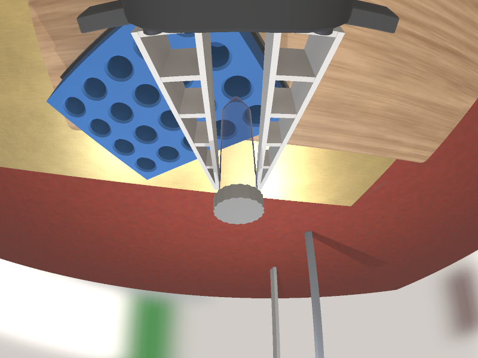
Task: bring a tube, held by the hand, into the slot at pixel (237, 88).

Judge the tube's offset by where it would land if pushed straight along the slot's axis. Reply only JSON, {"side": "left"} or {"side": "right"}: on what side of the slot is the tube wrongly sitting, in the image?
{"side": "left"}
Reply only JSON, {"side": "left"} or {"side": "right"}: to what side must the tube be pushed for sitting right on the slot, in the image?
{"side": "right"}
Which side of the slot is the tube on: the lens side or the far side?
the lens side
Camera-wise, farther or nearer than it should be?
Nearer
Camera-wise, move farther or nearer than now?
Farther
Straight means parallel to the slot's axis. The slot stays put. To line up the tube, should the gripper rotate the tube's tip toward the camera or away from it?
Rotate the tip 3.1° toward the camera.
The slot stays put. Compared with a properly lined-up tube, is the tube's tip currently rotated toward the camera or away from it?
The tip is rotated 3.1° away from the camera.
